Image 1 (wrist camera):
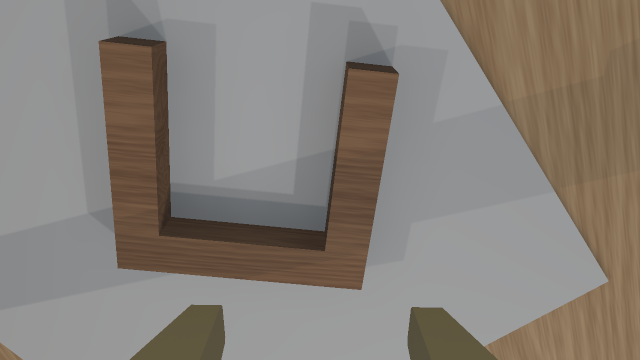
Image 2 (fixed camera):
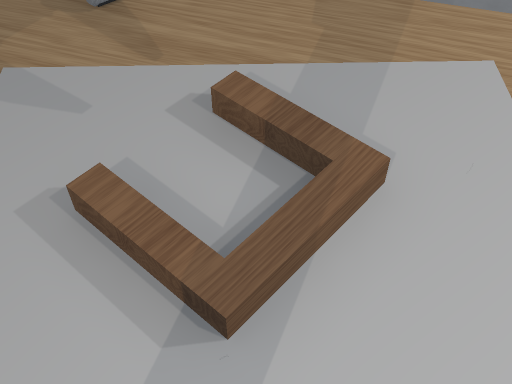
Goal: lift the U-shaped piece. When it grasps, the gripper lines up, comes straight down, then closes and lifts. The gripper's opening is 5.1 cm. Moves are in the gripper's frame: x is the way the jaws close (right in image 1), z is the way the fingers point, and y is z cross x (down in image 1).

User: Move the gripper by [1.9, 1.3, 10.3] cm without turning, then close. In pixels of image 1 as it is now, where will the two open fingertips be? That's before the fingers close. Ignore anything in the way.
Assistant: [305, 201] and [408, 203]

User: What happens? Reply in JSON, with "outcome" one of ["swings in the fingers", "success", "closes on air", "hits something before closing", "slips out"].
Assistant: {"outcome": "closes on air"}
